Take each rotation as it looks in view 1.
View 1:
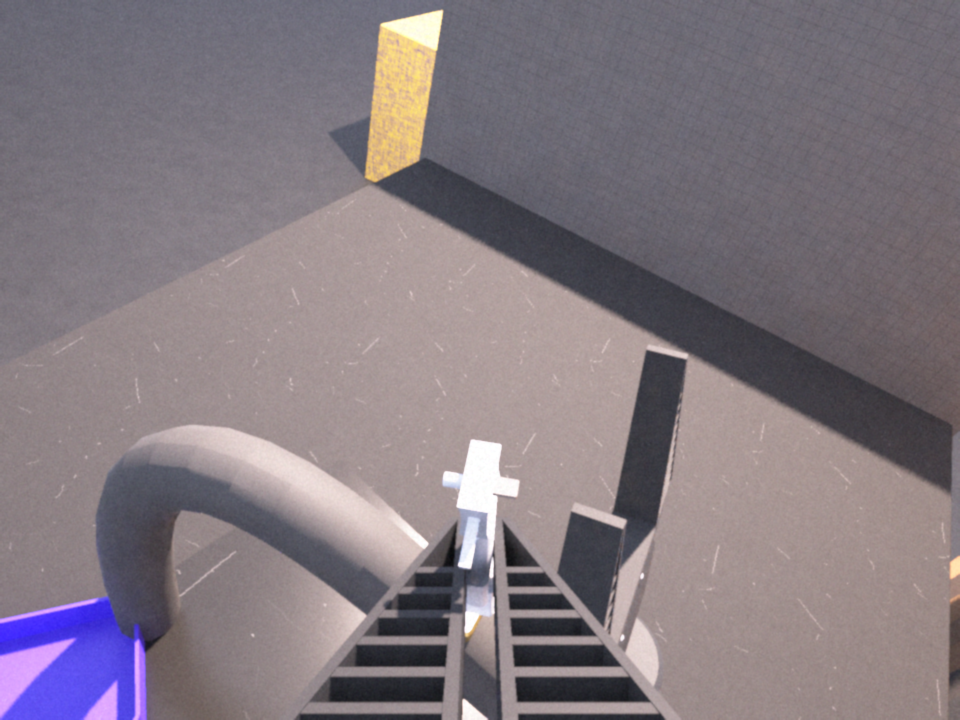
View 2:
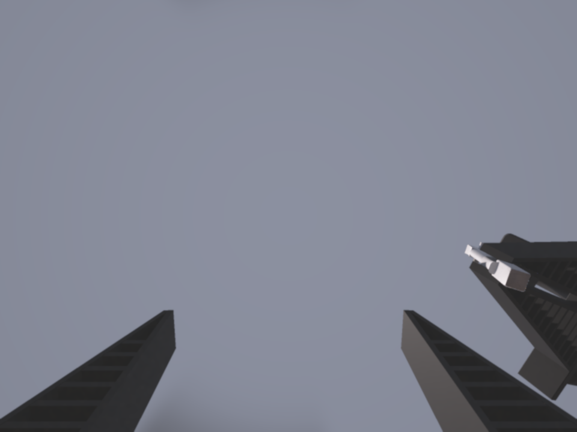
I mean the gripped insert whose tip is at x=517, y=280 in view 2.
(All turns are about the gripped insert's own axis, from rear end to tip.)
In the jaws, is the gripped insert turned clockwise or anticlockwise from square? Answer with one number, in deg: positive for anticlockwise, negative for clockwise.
-10.4

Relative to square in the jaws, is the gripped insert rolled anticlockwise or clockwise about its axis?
Clockwise
